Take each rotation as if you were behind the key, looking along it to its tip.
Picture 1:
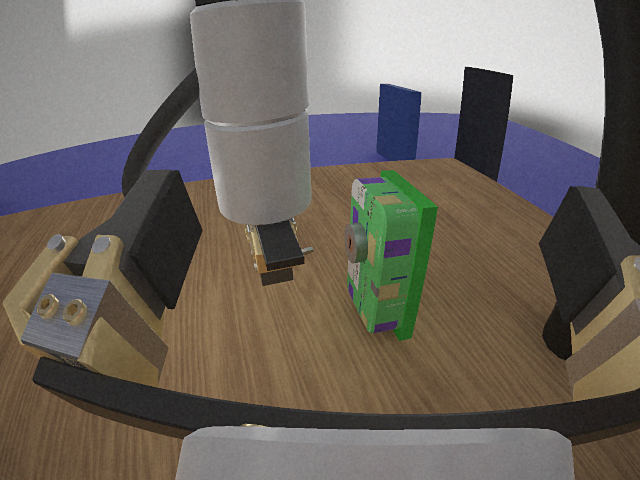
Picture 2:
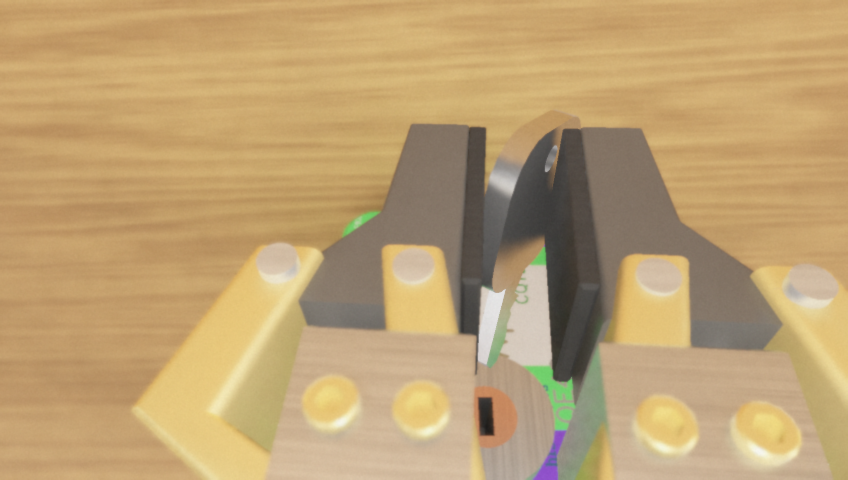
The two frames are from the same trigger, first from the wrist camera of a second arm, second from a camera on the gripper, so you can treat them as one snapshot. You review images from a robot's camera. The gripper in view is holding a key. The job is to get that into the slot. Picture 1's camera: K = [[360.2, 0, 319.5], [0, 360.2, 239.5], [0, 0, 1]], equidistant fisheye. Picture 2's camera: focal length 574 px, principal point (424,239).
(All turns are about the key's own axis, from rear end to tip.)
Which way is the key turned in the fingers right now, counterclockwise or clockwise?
clockwise
